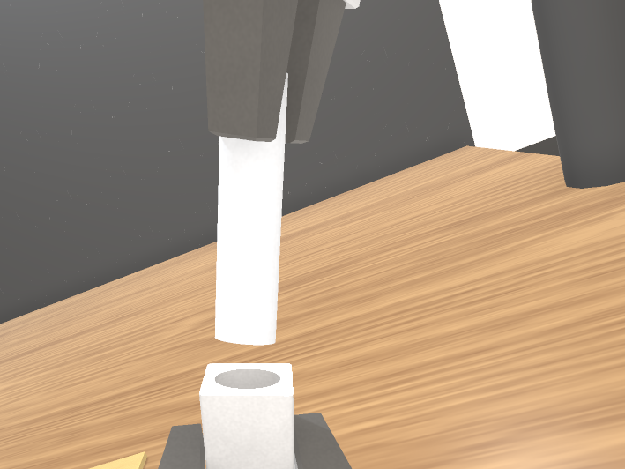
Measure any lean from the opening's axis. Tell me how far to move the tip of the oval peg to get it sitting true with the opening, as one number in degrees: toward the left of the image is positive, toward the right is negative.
-5°
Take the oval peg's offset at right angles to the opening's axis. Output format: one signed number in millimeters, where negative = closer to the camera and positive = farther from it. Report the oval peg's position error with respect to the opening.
-2.3
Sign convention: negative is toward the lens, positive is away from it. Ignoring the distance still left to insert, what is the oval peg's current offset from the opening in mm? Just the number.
-2.3
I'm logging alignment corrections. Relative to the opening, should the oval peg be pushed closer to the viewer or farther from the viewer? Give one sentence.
It should be pushed farther from the viewer.
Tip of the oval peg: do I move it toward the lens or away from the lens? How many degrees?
Away from the lens, 9°
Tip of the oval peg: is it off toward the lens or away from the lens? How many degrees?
Toward the lens, 9°
